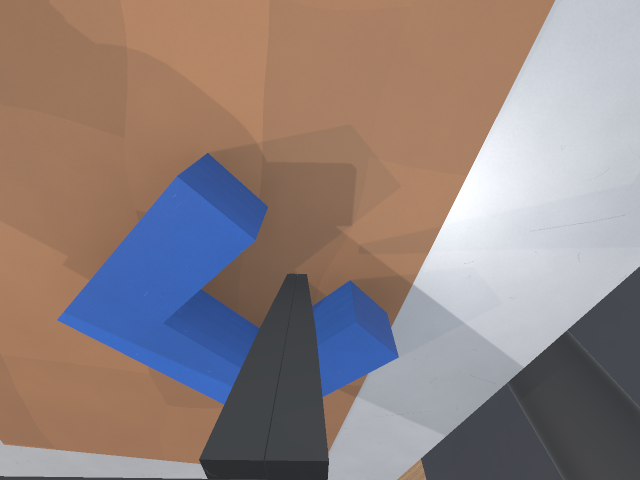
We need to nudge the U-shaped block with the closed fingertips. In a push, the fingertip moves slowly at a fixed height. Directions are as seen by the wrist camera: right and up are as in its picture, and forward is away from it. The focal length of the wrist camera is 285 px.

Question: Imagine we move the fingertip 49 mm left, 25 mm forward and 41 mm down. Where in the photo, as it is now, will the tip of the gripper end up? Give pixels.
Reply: (199, 355)

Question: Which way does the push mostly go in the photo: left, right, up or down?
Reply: left

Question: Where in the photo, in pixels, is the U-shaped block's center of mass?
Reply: (234, 322)

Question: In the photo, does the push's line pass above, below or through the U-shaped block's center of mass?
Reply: Through it

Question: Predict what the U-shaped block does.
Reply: It slides along with almost no turn.
